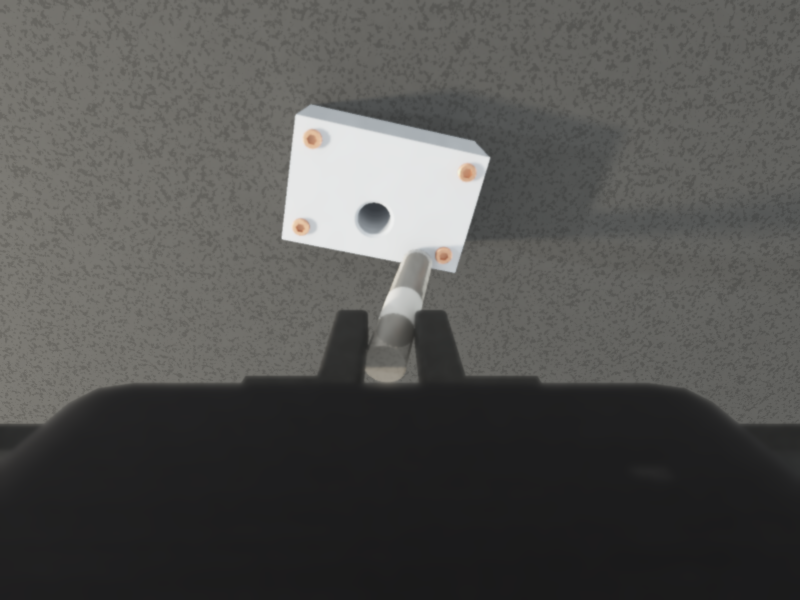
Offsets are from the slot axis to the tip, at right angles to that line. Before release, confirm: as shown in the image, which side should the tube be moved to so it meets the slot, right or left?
Left
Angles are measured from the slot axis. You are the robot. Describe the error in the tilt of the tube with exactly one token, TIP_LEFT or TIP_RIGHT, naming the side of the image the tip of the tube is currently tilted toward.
TIP_RIGHT
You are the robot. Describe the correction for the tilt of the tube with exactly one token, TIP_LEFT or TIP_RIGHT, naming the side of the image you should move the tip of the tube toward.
TIP_LEFT
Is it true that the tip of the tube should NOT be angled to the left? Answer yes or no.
no
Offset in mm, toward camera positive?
-14.6 mm
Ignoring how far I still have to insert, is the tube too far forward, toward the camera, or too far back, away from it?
It's too far back.
